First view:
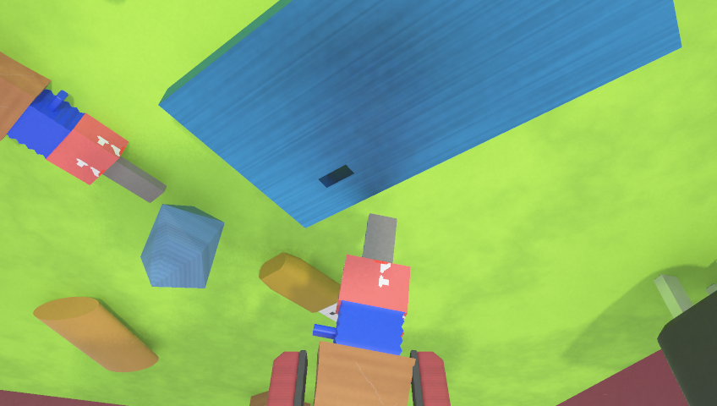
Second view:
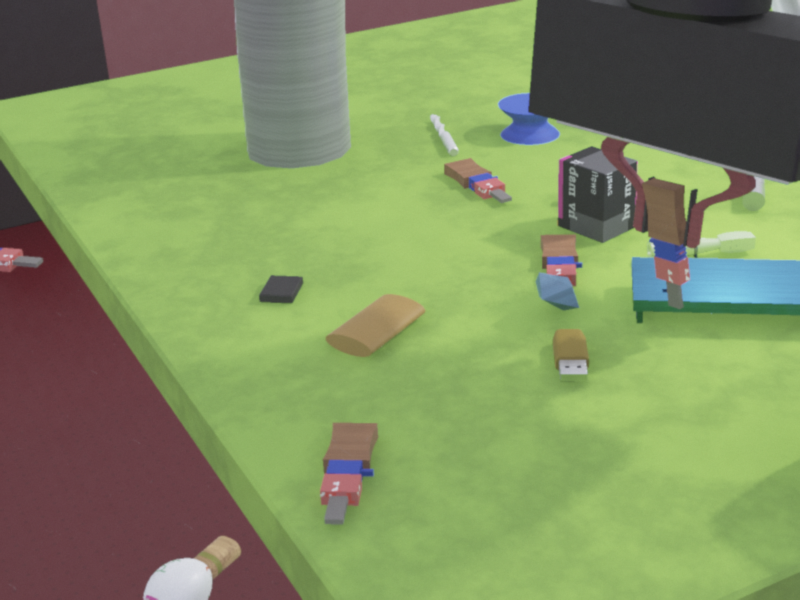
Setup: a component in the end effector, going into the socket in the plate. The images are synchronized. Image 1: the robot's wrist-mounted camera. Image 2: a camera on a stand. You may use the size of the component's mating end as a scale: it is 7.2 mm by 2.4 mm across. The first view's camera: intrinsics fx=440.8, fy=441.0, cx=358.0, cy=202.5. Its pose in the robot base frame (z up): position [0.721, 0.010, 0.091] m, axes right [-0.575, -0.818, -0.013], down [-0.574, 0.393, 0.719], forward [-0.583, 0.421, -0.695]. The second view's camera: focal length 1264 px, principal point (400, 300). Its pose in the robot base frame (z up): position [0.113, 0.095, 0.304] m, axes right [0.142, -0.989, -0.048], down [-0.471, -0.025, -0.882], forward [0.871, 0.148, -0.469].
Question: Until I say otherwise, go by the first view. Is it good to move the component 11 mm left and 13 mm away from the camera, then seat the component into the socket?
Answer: Not yet. That move goes the wrong way. Tilt the component's rear end 6.9 degrees right and 4.5 degrees towards the camera, pivoting on its leading end. Roll it 43.9 degrees counterclockwise, as seen from its rear end. Move the component 11 mm left and 13 mm towards the camera. Then guide it straight in.
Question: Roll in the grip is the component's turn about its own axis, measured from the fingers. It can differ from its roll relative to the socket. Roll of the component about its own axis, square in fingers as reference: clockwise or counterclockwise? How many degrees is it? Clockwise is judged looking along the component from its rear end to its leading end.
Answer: clockwise, 8.4 degrees
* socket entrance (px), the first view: (336, 176)
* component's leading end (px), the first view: (382, 218)
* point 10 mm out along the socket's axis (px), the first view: (333, 207)
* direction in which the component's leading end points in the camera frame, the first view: [0.13, -0.76, 0.63]
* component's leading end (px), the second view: (676, 306)
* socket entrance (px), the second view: (670, 290)
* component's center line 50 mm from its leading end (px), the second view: (665, 209)
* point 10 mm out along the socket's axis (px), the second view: (672, 272)
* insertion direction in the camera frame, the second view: [0.05, 0.88, 0.47]
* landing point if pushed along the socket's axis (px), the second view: (675, 308)
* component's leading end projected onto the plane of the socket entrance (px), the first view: (382, 215)
